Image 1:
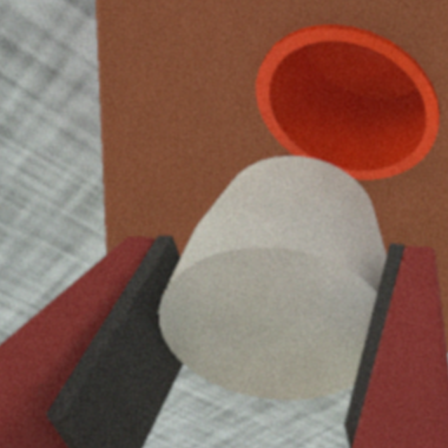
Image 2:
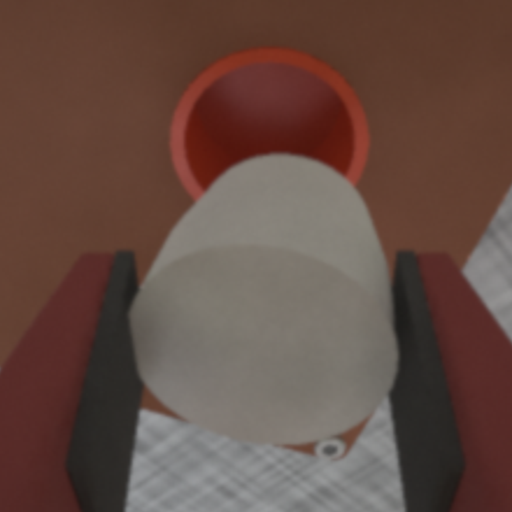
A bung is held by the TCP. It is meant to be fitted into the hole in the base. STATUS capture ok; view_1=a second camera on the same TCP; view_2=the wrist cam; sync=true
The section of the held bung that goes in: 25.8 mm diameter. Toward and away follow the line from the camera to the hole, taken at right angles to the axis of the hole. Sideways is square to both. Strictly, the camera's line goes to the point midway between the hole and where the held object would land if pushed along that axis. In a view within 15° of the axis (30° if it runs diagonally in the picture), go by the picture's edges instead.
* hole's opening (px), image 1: (348, 111)
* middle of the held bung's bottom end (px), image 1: (301, 217)
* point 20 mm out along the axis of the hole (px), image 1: (324, 189)
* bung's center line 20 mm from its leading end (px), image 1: (282, 315)
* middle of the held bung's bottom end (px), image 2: (285, 230)
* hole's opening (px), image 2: (269, 144)
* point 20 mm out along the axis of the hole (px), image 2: (270, 200)
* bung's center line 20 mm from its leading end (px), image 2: (263, 338)
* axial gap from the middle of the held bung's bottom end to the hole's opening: 27.0 mm
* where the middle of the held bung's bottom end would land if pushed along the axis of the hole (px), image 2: (281, 148)
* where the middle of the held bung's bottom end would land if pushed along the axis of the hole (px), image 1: (337, 107)
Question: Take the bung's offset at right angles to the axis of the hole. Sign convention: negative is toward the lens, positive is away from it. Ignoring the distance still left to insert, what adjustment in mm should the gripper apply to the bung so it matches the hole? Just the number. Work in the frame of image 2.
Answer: -0.8
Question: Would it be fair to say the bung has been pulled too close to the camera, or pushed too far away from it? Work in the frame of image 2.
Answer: pushed
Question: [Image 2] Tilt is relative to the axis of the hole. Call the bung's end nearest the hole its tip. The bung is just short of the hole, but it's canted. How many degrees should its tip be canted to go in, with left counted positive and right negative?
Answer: +7.8°
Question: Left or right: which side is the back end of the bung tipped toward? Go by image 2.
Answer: Left
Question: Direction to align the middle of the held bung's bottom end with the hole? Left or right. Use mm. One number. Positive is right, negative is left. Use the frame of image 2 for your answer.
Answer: -1.8
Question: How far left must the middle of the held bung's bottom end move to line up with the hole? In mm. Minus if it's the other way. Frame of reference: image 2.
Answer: 1.8
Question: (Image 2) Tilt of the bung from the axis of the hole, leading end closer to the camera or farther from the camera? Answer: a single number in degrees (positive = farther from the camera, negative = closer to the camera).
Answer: -5.3
